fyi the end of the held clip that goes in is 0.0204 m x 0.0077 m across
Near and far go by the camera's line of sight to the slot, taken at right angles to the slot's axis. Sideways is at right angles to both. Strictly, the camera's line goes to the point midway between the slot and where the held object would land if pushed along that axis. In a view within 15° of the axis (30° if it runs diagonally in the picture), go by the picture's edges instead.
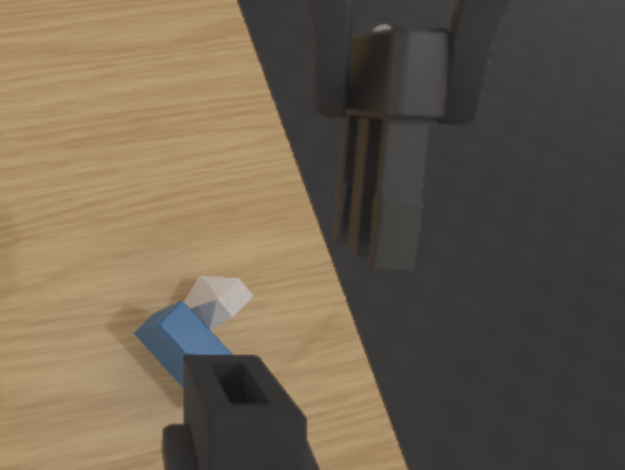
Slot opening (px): (237, 381)
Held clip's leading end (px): (370, 254)
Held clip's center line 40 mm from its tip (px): (389, 57)
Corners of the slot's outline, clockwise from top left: (208, 362), (243, 362), (272, 405), (230, 404)
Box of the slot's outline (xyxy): [208, 362, 272, 405]
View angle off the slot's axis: 67.7°
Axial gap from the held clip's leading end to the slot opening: 28.4 mm
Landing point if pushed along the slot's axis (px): (370, 393)
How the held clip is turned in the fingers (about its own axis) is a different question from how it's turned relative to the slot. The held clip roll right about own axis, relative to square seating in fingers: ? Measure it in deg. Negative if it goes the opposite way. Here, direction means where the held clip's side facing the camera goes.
25.2
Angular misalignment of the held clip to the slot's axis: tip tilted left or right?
Left
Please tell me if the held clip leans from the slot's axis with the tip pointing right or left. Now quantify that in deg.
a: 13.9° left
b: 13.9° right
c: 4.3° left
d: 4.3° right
c
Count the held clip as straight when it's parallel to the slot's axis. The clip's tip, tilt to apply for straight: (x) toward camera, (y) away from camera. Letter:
x
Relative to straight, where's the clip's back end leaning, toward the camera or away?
It's leaning toward the camera.
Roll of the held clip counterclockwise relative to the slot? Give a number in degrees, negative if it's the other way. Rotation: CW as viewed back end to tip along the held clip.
-0.8
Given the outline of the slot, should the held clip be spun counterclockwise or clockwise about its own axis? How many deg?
Counterclockwise, 0.8°
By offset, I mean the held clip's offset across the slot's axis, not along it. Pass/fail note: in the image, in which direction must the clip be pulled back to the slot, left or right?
Left
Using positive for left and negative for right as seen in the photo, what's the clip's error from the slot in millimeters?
-25.9 mm
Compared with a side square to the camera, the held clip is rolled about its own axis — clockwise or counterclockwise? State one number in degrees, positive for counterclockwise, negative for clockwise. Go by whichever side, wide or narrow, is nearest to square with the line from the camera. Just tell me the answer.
26.9
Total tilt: 7.2°
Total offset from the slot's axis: 26.3 mm
